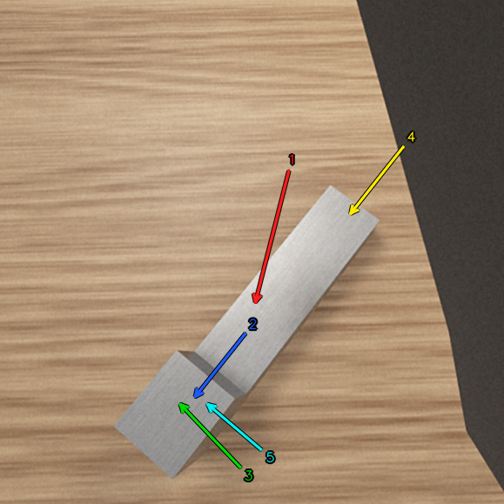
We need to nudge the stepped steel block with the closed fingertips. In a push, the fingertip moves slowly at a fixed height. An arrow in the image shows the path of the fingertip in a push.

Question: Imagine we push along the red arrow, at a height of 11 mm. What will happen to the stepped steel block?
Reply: It slides, and turns clockwise by about 15° (seen from above).
